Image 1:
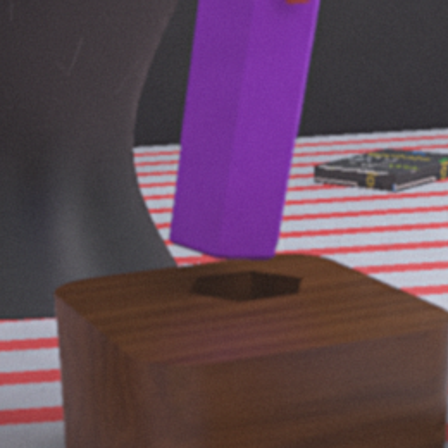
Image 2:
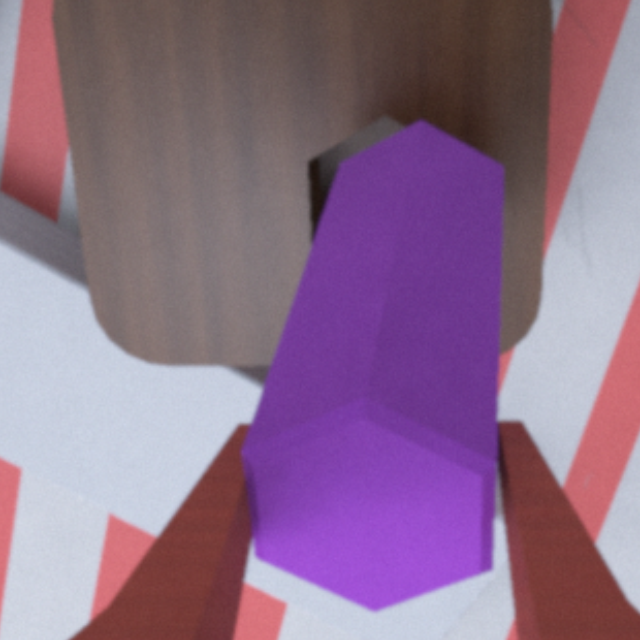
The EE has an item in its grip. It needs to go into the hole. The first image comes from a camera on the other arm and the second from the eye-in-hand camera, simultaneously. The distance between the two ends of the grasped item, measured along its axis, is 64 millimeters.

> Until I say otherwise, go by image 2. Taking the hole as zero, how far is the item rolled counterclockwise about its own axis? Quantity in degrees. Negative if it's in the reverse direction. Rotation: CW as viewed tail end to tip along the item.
0.0

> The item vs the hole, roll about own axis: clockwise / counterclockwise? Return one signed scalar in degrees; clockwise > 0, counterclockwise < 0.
0.0
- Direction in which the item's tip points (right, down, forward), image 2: [0.08, -0.50, 0.86]
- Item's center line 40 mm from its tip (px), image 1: (252, 52)

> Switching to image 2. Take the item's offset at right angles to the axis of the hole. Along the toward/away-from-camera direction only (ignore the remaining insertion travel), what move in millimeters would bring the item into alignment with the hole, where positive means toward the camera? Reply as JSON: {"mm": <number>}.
{"mm": -2.9}

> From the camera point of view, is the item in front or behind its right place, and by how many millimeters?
In front, 2.9 mm
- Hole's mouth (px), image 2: (387, 203)

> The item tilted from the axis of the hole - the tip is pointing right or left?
Right
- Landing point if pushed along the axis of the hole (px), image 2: (422, 185)
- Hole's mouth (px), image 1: (245, 285)

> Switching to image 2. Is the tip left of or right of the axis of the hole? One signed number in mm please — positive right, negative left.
5.2

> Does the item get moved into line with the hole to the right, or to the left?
left
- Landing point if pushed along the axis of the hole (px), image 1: (224, 281)
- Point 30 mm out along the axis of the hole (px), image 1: (244, 142)
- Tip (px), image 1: (223, 245)
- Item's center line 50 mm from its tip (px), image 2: (385, 424)
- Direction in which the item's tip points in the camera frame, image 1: [-0.11, 0.89, 0.44]
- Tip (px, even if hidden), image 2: (423, 202)

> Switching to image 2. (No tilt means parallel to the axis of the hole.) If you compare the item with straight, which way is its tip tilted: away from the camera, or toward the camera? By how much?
Toward the camera, 8.0 degrees
